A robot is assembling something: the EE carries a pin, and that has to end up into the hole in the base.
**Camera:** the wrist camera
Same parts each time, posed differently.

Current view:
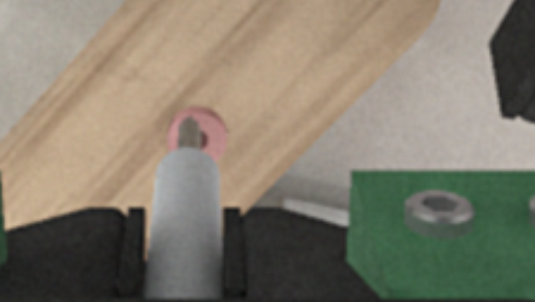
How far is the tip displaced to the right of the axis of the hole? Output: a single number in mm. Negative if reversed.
-1.1
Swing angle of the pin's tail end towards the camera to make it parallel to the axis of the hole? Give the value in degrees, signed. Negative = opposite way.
0
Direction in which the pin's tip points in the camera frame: [0.00, -0.33, 0.94]
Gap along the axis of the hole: 5.5 mm

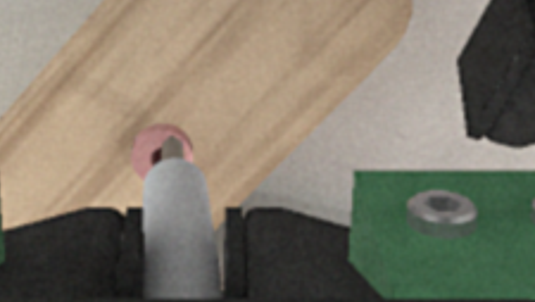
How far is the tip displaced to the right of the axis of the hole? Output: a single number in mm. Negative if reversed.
1.1
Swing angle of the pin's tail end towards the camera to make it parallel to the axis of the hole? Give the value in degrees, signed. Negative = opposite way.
-4
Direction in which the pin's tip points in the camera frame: [-0.05, -0.26, 0.96]
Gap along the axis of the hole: 1.1 mm

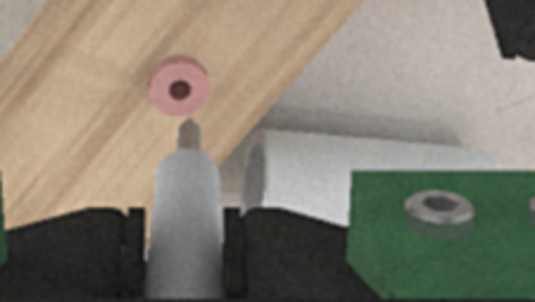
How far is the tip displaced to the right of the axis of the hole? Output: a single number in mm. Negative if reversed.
0.4
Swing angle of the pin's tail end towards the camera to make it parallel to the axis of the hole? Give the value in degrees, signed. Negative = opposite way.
-10
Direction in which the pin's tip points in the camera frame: [0.00, -0.33, 0.94]
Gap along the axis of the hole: 5.9 mm

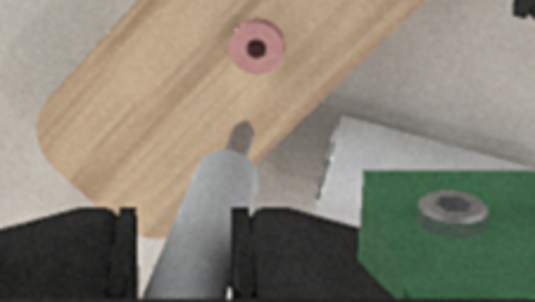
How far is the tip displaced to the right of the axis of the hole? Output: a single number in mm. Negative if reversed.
2.5
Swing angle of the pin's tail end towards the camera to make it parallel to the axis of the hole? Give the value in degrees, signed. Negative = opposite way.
0
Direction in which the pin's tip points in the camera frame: [0.17, -0.32, 0.93]
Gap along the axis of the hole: 24.5 mm
